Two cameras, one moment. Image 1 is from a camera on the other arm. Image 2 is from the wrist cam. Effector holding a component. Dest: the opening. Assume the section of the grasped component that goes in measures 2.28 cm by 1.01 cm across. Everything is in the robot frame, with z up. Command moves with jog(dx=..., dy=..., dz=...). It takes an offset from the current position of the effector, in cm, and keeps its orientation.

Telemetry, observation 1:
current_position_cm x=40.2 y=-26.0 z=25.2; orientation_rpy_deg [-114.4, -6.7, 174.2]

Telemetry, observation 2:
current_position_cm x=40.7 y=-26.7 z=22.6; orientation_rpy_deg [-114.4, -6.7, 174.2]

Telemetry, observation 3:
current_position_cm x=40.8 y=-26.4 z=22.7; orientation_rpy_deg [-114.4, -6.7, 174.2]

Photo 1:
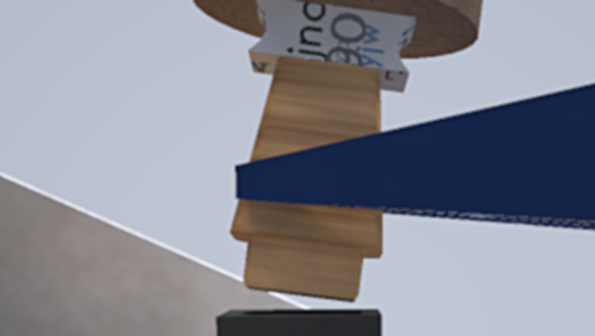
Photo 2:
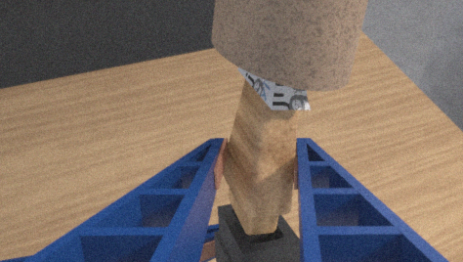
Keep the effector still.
jog(dx=0.0, dy=0.0, dz=0.0)
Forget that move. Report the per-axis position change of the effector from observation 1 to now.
x=0.6 y=-0.4 z=-2.5
